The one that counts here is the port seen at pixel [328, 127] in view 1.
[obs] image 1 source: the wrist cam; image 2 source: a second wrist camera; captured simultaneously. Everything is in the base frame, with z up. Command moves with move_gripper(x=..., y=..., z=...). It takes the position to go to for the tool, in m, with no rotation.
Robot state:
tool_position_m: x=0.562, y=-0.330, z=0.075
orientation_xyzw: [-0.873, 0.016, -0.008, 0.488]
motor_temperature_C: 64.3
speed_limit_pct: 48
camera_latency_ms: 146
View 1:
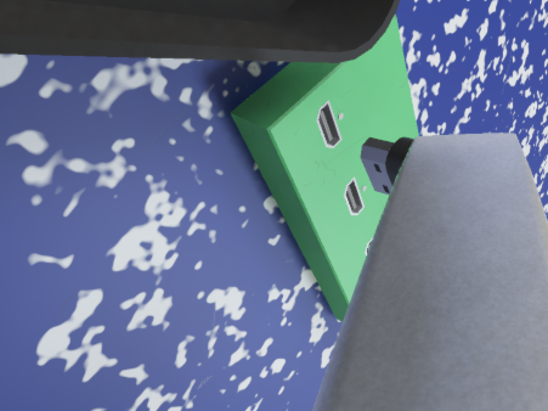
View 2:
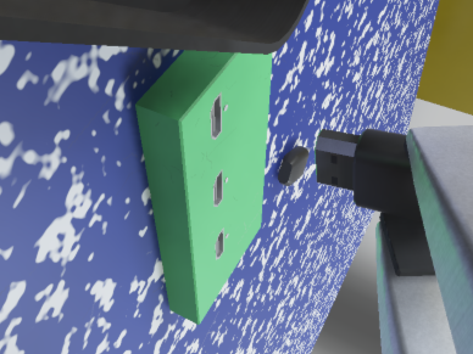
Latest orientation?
[-0.873, 0.016, -0.008, 0.488]
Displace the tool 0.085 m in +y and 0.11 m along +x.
move_gripper(x=0.672, y=-0.245, z=0.075)
